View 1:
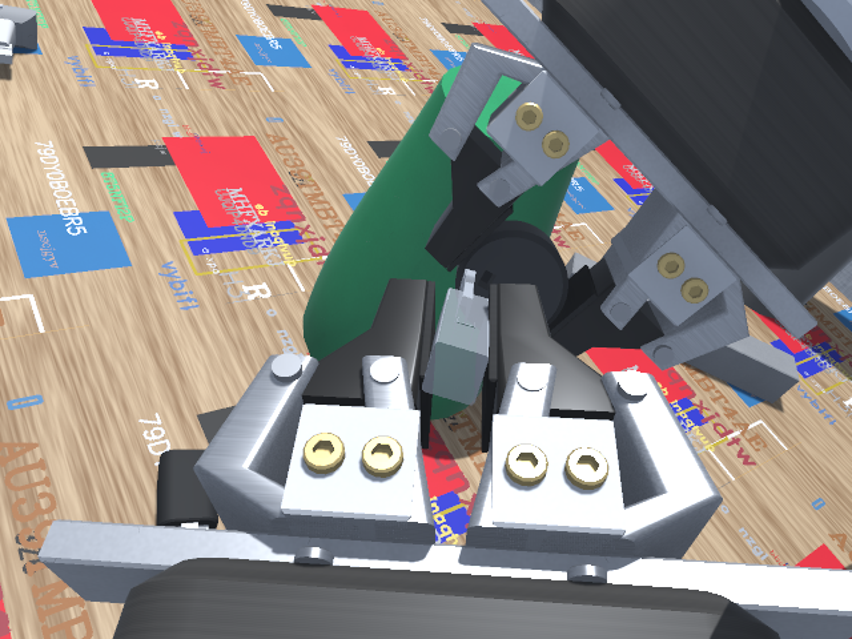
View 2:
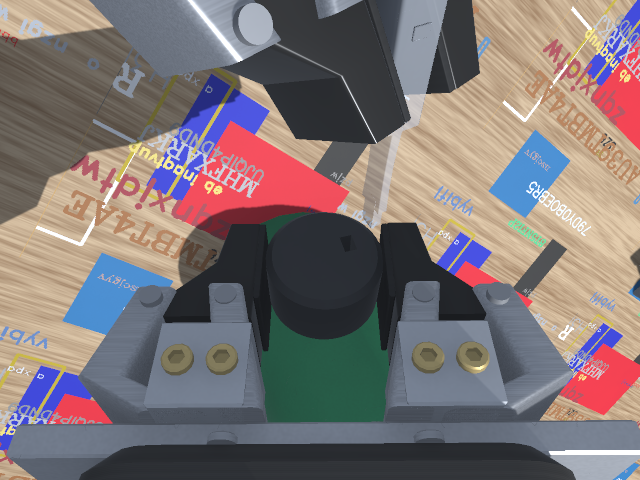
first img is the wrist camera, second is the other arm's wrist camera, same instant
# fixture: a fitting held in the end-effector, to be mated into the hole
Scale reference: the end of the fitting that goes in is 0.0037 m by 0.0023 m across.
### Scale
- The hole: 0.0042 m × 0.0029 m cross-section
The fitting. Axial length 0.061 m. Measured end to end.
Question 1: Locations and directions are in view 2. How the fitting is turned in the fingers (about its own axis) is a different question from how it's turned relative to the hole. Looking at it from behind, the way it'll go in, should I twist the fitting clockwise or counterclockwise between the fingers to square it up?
counterclockwise
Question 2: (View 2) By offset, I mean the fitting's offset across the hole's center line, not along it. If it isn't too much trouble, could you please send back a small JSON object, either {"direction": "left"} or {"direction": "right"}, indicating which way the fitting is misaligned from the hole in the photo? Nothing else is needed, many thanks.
{"direction": "right"}
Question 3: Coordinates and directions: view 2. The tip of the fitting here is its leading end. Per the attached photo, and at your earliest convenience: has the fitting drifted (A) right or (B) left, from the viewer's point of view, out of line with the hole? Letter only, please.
A
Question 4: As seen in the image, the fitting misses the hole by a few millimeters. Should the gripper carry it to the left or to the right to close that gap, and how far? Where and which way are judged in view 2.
To the left, 4 mm
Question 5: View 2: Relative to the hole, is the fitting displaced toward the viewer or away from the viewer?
Away from the viewer
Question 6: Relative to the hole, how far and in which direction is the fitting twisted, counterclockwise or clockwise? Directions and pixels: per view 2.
It's twisted 12° counterclockwise.
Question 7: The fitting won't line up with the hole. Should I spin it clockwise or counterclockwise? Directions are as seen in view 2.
Spin it 12° clockwise.
